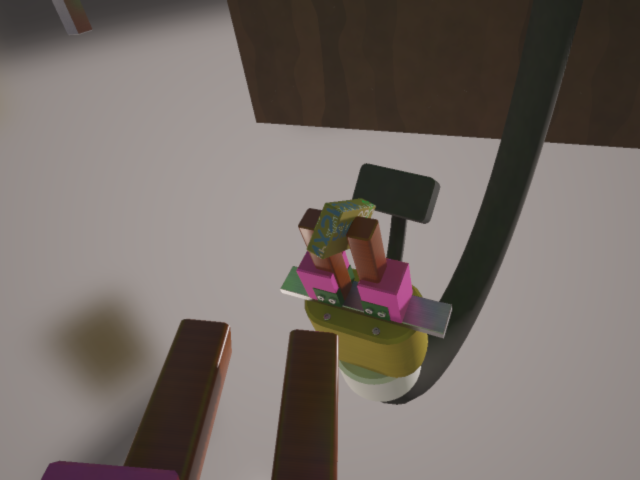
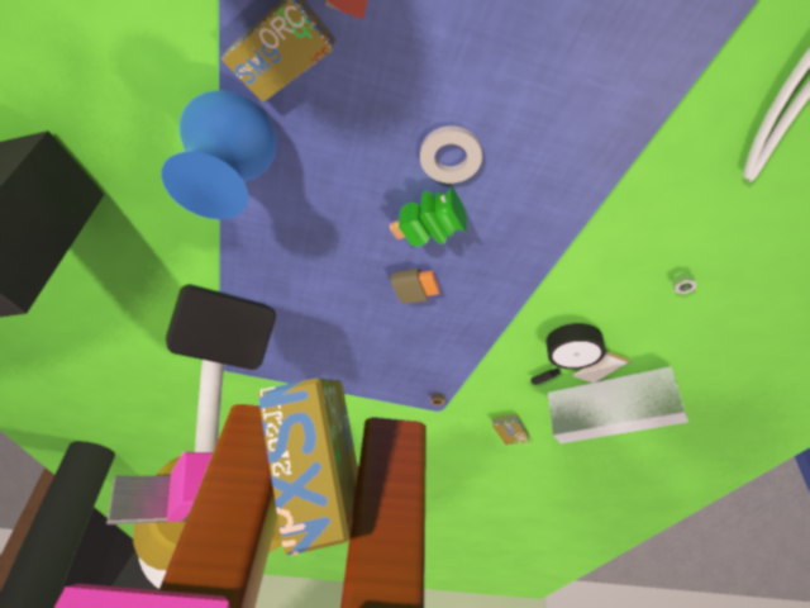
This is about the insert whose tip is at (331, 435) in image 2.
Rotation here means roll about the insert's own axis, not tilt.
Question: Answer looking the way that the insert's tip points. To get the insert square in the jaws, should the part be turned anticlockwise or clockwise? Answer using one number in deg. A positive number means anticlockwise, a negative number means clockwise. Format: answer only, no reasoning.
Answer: -17.2
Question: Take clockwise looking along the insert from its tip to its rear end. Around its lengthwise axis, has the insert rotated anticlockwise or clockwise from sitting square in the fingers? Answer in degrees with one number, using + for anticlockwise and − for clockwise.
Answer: -17.2
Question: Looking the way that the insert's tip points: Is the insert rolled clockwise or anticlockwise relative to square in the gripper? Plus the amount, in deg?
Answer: anticlockwise, 17.2 deg
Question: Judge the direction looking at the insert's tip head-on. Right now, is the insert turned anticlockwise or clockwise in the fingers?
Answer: clockwise
